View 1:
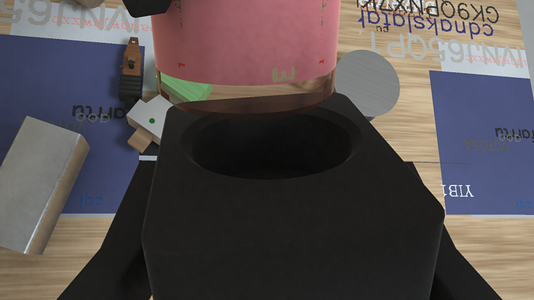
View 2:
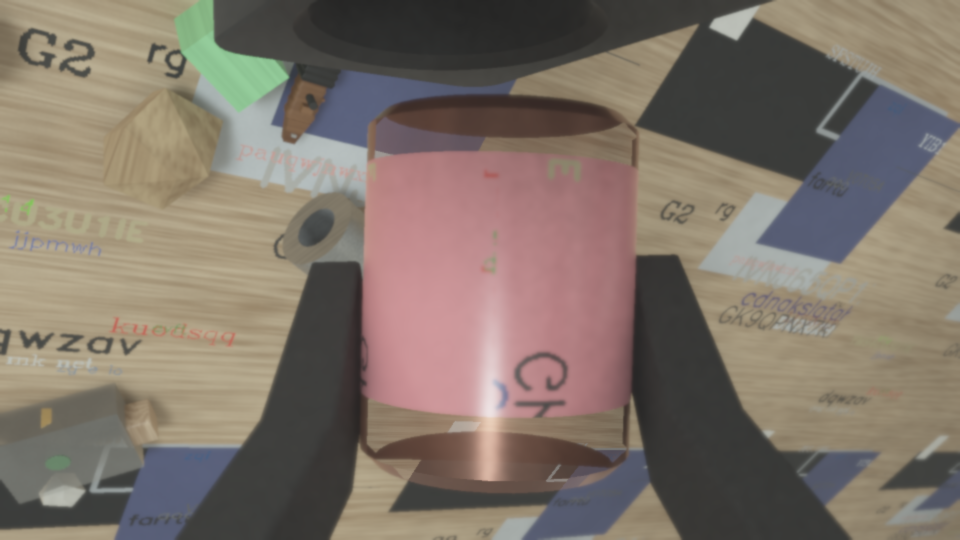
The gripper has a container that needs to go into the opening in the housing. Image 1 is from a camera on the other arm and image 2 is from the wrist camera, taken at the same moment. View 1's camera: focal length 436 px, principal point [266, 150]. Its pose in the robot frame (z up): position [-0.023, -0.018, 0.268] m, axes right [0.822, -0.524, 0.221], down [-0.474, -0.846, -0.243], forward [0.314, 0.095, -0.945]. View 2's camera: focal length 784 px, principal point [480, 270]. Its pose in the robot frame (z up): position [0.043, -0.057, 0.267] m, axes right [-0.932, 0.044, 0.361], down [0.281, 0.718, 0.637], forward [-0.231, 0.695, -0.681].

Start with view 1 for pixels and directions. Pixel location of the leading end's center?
[246, 93]
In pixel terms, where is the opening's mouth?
[270, 133]
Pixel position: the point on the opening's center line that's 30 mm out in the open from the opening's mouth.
[267, 2]
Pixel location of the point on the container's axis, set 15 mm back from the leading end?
[246, 21]
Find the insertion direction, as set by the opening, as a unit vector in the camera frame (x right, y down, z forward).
[0.03, 0.89, 0.45]
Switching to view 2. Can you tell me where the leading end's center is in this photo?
[503, 119]
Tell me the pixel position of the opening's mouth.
[451, 32]
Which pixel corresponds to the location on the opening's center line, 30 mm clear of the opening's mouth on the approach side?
[456, 250]
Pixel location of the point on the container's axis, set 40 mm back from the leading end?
[494, 407]
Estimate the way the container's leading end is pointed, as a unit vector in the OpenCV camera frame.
[0.03, -1.00, -0.01]
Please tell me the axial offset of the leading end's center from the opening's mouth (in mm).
12.0 mm
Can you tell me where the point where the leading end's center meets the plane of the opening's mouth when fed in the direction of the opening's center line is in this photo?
[501, 31]
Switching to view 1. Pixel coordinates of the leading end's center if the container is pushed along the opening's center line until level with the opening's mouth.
[249, 143]
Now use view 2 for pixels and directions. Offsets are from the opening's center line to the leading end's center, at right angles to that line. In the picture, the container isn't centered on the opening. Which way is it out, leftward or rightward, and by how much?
Rightward, 6.9 mm
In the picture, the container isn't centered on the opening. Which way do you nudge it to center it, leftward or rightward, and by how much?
Leftward, 6.9 mm
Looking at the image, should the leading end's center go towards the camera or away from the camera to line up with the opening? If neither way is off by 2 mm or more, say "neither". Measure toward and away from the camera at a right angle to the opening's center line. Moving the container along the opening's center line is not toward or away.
neither
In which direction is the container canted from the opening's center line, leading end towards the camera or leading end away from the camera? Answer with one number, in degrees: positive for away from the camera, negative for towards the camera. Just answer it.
0.0
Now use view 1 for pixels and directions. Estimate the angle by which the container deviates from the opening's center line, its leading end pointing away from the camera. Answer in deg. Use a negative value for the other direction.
-2.0
